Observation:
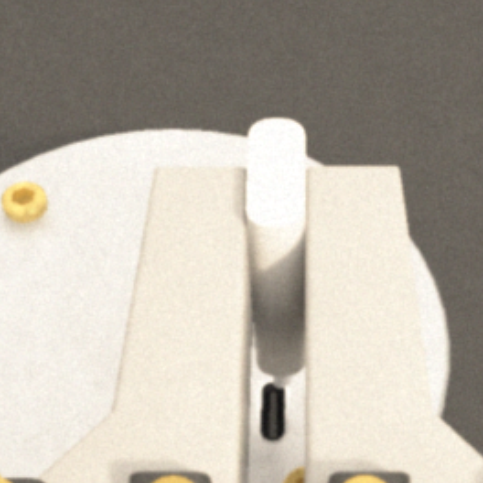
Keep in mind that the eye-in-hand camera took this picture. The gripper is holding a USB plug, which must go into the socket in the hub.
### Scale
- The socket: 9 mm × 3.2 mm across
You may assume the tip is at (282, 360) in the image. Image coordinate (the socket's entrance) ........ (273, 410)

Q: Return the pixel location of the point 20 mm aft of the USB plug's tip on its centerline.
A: (279, 254)
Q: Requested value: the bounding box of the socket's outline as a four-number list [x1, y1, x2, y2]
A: [259, 381, 286, 441]
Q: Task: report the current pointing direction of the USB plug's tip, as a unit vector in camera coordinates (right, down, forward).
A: [0.00, 0.52, 0.86]
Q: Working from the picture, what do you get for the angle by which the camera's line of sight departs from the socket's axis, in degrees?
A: 33
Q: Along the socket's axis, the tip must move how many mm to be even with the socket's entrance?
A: 6.5 mm
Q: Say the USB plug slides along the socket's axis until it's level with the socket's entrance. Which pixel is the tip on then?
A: (284, 390)
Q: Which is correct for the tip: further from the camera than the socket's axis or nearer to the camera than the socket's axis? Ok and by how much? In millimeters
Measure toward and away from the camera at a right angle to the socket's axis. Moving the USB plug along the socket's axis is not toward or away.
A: 3.0 mm further
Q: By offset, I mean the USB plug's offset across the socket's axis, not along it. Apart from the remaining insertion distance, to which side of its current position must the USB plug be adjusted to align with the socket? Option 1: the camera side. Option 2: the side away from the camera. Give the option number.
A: 1
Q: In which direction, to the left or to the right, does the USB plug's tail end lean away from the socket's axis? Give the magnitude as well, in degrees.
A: 0°
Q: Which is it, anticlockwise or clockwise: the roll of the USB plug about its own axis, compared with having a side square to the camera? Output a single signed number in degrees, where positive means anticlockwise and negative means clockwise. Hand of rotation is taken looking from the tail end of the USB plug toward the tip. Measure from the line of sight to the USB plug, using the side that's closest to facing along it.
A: -2
